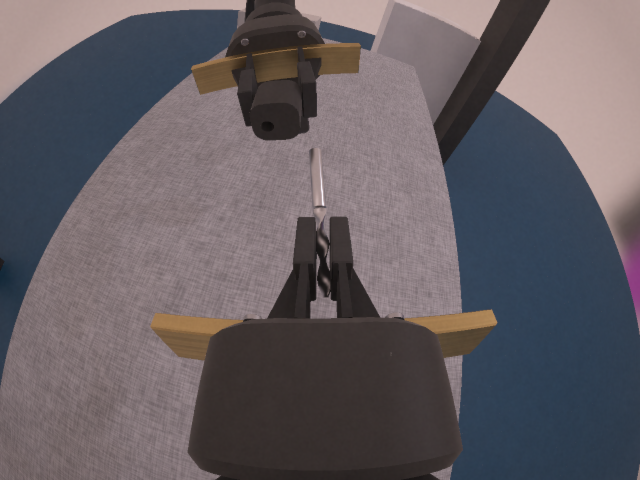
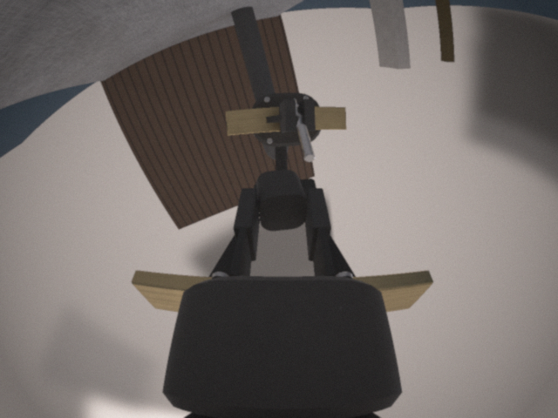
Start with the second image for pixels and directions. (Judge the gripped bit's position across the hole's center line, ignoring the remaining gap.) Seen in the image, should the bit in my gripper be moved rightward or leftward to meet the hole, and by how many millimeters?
Leftward, 24.1 mm
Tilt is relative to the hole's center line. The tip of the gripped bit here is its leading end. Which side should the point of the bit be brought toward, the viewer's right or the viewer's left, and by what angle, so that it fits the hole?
The viewer's right, 7°
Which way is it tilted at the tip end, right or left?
left
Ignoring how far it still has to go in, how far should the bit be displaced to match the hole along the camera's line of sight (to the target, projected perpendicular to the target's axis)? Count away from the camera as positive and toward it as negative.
+5.2 mm
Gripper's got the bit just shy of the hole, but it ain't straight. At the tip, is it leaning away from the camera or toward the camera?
Away
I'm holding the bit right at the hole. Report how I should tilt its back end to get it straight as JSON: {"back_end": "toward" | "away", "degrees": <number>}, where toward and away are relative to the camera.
{"back_end": "away", "degrees": 10}
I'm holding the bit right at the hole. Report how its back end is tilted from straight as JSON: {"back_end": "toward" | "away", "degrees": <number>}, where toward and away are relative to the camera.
{"back_end": "toward", "degrees": 10}
